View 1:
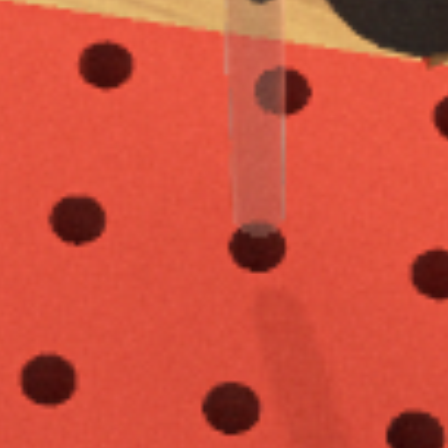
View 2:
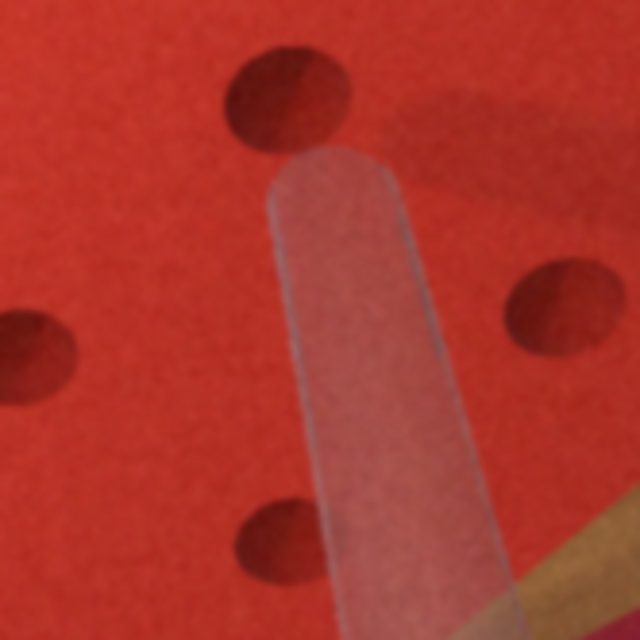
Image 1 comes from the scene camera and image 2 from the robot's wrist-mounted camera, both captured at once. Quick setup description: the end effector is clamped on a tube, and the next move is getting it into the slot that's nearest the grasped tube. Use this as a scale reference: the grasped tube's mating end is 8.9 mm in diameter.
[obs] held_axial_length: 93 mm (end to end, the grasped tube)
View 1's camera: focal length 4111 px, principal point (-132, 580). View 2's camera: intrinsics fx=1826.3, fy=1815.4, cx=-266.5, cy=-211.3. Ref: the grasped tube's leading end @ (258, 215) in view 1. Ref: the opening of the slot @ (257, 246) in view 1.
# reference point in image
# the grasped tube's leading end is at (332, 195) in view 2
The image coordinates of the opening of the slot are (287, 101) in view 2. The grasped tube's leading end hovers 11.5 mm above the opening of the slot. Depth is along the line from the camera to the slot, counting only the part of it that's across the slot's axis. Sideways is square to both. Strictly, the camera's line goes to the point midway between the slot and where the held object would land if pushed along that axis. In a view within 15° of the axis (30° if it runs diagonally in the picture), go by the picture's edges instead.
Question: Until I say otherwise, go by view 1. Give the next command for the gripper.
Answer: Tilt the tube's rear end 6° right and 7° towards the camera, pivoting on its tip. Move the tube 0.6 mm right. Then guide it straight in.
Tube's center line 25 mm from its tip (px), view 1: (256, 122)
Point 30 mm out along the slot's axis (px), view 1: (271, 158)
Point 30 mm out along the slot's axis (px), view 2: (425, 359)
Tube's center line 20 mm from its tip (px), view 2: (375, 383)
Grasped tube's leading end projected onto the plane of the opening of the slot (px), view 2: (286, 109)
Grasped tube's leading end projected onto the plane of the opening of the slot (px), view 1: (254, 248)
